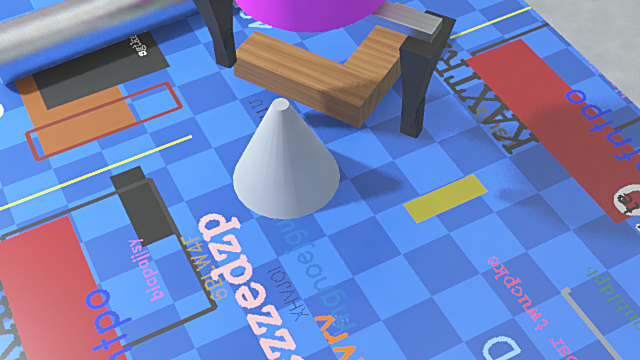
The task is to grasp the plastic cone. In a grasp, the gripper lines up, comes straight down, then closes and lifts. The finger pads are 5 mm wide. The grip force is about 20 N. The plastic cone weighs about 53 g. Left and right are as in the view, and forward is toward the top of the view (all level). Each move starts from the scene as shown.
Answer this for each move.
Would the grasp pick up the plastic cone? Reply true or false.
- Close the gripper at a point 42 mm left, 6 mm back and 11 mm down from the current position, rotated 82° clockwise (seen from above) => false
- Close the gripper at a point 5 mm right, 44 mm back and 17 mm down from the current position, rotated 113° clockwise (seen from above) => false
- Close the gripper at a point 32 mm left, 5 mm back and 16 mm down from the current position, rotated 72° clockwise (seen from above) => false
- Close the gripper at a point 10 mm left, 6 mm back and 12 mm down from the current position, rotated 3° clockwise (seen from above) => false
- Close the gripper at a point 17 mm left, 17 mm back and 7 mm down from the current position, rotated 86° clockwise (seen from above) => true
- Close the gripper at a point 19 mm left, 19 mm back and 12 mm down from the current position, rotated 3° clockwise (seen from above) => true
